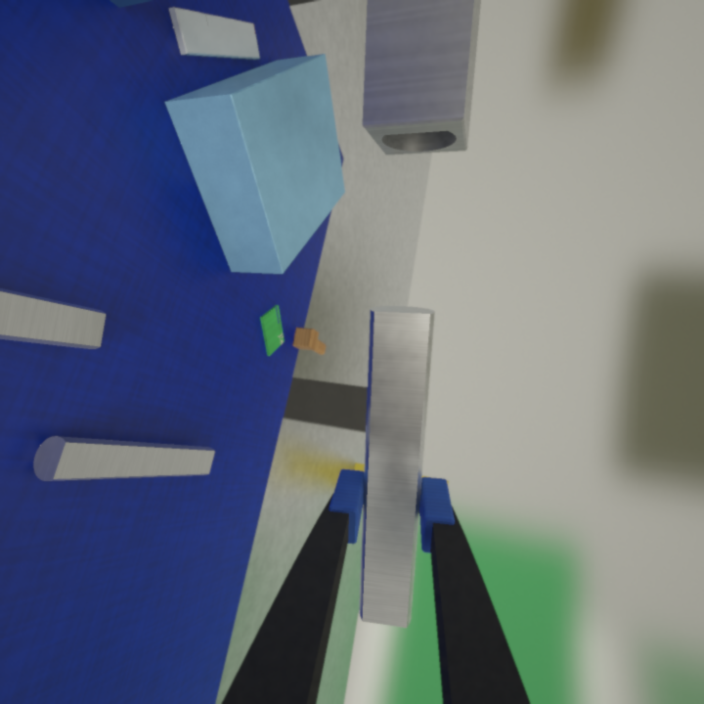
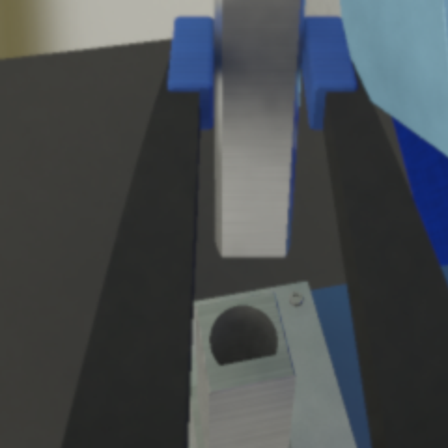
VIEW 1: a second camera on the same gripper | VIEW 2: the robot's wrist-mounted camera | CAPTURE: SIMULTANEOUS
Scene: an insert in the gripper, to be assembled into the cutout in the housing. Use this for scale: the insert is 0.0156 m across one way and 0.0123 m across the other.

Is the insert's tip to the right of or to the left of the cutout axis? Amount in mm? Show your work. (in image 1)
Tip at (402, 310), cutout at (418, 140)
Gap along the axis ≈ 37.5 mm
Pushed straight in, it lands at (413, 141)
Its miss has a component of 5.3 px left
Scale that way ≈ 4.57 px/mm
Offset = 5.3 / 4.57 = 1.2 mm
Final answer: Left, 1.2 mm
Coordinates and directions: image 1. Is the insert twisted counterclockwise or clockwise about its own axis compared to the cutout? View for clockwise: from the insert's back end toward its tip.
Clockwise
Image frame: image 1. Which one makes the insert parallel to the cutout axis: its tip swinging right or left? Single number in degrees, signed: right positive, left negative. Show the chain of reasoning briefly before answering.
Tip at (402, 310)
50 mm back along its center line: (391, 491)
If it were straight, that would be at (390, 495)
The difference has a component of 1.3 px right
At about 3.71 px/mm, that's 1.3 / 3.71 = 0.4 mm
Its back end leans asin(0.4 / 50) = 0° that way
Final answer: 0
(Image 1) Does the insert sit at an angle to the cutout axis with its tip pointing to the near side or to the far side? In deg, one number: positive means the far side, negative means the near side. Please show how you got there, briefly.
If it were straight, the insert would be seen about 96° from end-on
It's seen about 98° from end-on
Its back end leans 98 - 96 = 2° to the far side, so its tip points to the near side
Final answer: -2
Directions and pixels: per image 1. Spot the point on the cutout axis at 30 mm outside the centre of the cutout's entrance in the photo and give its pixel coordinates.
(409, 278)
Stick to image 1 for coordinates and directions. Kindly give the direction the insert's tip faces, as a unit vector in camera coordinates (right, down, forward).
[0.02, -0.97, -0.25]
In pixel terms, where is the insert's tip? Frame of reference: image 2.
(252, 237)
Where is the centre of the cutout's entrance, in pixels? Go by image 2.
(243, 339)
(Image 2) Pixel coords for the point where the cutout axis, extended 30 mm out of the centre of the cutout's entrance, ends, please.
(246, 262)
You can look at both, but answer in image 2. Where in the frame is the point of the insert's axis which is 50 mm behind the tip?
(258, 51)
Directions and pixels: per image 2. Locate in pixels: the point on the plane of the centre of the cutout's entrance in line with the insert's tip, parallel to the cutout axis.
(248, 336)
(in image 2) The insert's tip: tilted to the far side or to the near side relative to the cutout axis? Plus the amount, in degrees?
Near side, 2°
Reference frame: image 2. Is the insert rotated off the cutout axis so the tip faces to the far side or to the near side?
Near side
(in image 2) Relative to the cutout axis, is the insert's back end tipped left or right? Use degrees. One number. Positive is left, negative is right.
1
